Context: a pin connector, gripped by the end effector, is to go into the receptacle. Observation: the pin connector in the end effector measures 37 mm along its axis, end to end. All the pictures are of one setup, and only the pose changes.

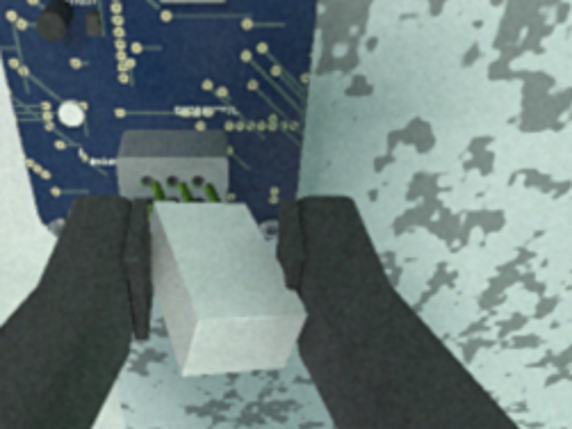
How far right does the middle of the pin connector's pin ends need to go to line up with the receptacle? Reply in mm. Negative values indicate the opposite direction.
-1.3
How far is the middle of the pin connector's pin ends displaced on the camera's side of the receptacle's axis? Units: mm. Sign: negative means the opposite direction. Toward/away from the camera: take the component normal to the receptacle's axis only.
4.9
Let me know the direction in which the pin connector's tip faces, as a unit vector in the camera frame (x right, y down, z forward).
[-0.29, -0.62, 0.73]
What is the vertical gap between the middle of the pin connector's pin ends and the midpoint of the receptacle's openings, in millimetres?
8.6

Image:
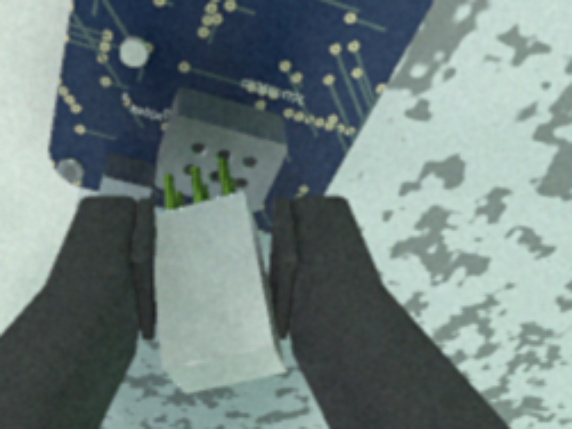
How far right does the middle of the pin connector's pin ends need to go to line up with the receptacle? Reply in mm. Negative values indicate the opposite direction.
3.8
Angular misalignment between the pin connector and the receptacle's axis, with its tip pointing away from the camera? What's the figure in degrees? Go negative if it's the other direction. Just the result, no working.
-13
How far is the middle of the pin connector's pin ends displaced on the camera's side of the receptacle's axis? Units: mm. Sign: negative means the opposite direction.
1.1
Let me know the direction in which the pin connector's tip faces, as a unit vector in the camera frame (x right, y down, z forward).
[-0.12, -0.82, 0.55]
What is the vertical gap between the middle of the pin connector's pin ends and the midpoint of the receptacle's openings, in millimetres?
5.2

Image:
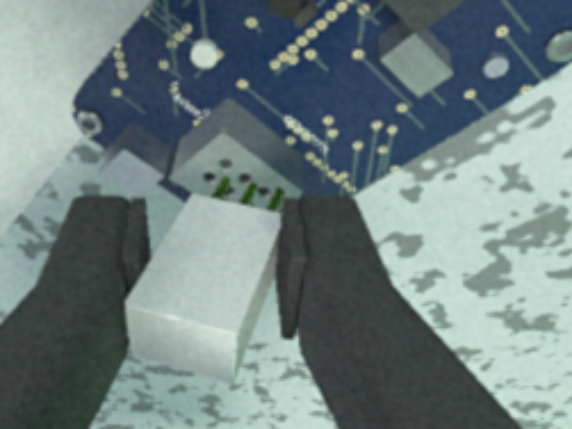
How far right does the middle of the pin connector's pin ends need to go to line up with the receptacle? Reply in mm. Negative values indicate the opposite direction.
-3.2
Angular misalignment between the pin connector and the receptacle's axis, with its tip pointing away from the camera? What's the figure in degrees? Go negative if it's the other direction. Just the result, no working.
9
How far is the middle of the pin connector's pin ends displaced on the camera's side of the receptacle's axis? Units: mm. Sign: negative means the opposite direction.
4.9
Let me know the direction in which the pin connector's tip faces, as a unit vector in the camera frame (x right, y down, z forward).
[0.32, -0.62, 0.72]
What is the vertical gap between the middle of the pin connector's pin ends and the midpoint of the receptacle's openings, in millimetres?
7.7

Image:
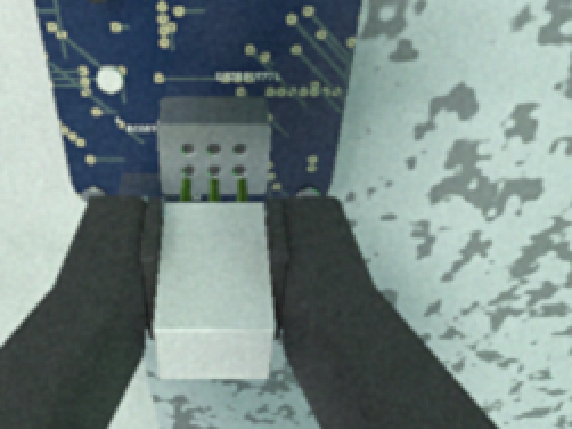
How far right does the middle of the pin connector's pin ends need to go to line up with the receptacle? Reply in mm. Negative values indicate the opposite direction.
0.0
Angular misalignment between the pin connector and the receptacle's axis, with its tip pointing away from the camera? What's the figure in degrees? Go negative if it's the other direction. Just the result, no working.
0
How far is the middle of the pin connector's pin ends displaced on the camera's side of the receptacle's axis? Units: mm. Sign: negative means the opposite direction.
0.0
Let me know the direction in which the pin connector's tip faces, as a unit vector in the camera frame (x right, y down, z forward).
[0.00, -0.68, 0.74]
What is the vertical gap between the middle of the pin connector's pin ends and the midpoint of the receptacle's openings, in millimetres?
10.4

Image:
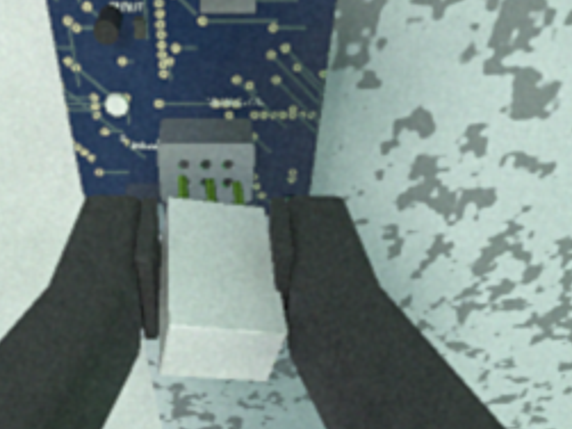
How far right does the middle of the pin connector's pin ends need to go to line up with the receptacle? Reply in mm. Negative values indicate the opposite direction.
-0.3
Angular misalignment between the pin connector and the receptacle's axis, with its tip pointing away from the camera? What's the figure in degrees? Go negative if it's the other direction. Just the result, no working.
0
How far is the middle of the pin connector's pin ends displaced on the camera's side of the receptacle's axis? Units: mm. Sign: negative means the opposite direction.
13.5
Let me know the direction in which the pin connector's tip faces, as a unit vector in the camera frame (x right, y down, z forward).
[-0.06, -0.68, 0.73]
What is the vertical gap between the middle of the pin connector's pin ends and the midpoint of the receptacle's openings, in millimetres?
24.6

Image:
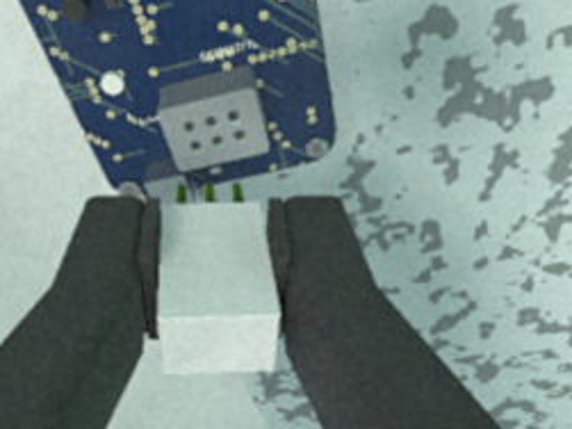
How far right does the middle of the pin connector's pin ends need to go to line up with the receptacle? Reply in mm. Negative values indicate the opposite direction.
1.0
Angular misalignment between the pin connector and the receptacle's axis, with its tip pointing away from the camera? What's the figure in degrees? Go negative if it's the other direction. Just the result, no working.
5
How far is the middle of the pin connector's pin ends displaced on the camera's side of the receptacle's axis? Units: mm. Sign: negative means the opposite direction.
1.8
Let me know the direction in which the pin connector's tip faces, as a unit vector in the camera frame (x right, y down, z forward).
[-0.04, -0.61, 0.79]
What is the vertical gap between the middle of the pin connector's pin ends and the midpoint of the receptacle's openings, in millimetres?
26.3

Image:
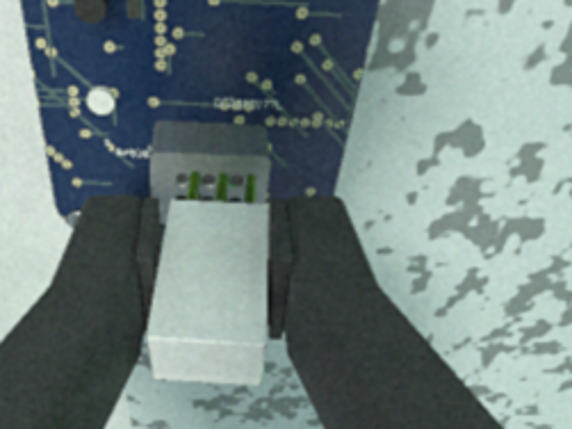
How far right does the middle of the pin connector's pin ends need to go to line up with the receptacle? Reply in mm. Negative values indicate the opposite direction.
-2.6
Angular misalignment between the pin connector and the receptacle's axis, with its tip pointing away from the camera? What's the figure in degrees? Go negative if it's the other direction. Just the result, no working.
-5
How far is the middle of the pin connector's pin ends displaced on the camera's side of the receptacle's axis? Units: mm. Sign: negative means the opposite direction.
1.8
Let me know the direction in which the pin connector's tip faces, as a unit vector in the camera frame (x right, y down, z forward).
[0.07, -0.74, 0.67]
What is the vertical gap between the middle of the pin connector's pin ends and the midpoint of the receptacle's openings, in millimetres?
0.9

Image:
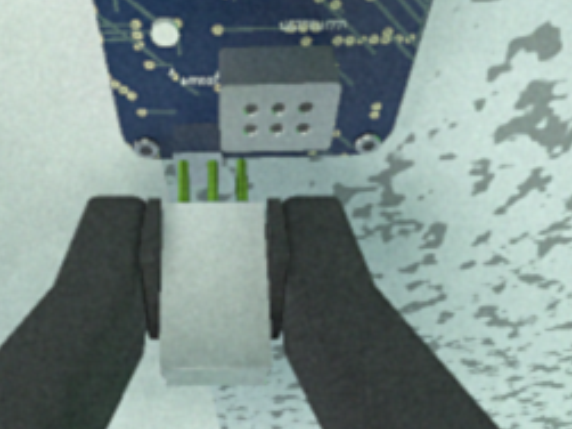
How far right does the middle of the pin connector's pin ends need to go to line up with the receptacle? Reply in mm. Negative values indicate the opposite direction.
12.4
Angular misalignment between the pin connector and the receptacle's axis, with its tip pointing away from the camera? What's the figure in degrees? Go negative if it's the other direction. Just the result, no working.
-9
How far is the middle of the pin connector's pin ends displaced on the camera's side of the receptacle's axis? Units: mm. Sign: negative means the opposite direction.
-0.5
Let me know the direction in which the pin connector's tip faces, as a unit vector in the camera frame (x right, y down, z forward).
[-0.01, -0.90, 0.44]
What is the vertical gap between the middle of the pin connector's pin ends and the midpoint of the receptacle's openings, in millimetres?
11.5
